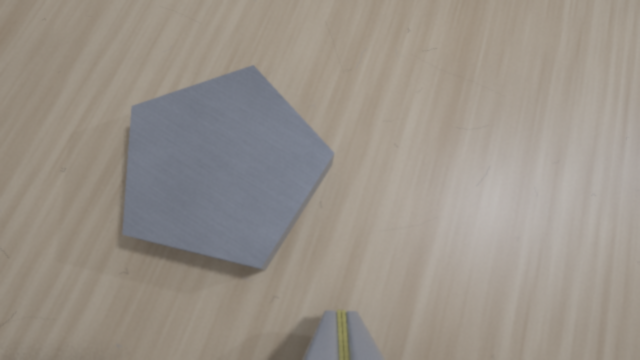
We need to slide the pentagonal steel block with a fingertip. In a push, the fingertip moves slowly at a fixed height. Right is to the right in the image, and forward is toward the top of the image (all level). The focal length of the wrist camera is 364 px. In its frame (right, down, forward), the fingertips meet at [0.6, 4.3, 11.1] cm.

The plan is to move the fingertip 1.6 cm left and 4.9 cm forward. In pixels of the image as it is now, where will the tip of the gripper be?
[290, 167]

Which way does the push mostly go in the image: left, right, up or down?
up

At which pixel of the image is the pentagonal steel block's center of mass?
[225, 166]

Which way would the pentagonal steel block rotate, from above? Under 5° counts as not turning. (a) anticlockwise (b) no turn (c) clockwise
a

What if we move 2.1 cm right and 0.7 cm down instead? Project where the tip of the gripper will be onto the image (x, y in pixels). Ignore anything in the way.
[403, 318]
